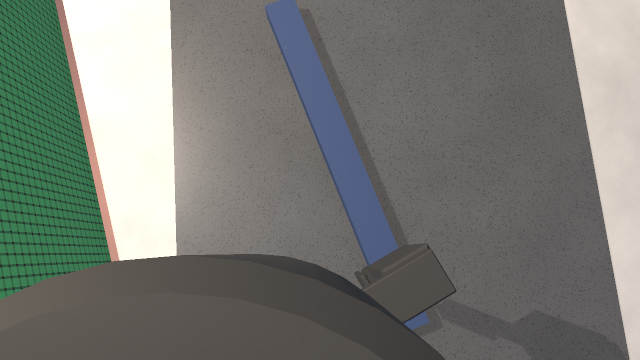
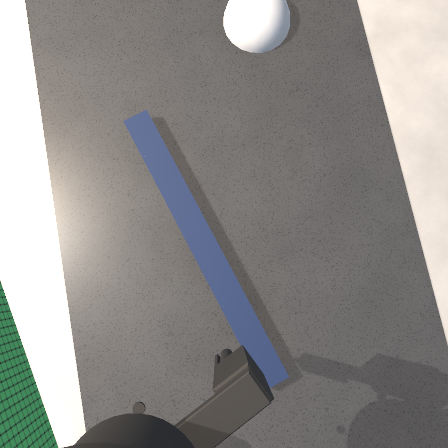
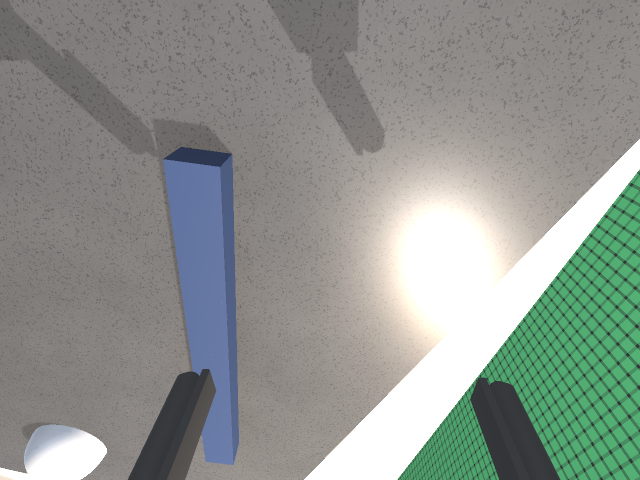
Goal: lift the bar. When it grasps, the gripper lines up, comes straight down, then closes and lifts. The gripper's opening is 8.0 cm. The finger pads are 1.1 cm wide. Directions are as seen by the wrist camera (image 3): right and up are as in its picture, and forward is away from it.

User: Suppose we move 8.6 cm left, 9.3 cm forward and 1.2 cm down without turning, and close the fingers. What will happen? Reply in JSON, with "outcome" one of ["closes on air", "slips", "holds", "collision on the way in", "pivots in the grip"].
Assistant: {"outcome": "holds"}

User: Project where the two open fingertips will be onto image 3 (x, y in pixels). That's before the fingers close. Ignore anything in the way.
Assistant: (121, 331) and (252, 334)
